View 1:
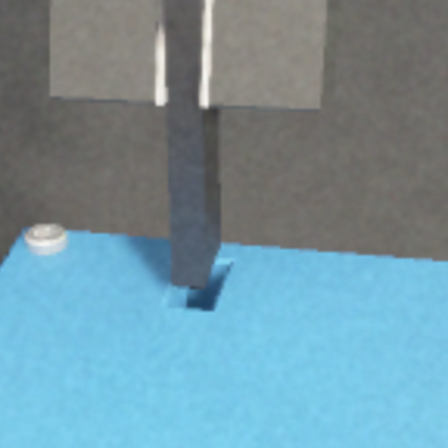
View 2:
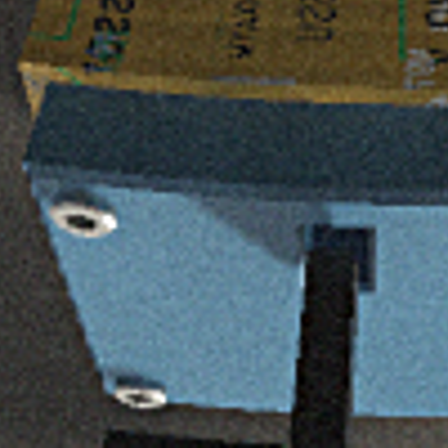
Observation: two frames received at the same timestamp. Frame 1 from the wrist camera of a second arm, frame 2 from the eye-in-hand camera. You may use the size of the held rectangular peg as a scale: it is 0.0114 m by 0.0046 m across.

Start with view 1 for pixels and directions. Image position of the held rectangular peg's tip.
(196, 270)
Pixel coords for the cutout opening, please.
(197, 282)
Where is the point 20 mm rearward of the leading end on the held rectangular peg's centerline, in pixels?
(194, 138)
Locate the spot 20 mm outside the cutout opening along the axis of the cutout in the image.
(194, 151)
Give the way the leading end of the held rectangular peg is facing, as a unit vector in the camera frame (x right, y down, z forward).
[0.06, 0.84, 0.55]
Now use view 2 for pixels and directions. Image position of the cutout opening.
(337, 260)
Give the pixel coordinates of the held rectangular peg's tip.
(334, 271)
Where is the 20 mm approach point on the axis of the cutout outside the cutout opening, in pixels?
(323, 435)
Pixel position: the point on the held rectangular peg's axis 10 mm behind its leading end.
(328, 357)
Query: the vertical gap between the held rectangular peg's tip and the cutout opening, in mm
1.6
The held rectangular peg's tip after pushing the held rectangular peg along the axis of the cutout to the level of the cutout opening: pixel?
(335, 258)
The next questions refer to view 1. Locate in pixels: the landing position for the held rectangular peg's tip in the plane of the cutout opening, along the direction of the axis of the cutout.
(196, 280)
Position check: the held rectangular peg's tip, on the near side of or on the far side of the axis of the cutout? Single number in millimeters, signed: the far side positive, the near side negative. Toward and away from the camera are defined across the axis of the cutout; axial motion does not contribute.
+0.4
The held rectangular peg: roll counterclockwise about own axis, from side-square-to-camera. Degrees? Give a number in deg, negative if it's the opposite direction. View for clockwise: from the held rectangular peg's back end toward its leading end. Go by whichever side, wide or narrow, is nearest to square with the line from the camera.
-12
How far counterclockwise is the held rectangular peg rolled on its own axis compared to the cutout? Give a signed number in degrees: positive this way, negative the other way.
+1
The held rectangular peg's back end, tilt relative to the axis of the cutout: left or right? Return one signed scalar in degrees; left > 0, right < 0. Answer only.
0
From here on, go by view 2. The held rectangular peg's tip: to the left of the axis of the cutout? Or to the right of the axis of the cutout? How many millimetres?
0.2 mm left
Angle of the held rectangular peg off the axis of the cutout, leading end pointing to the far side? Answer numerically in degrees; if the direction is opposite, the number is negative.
+1
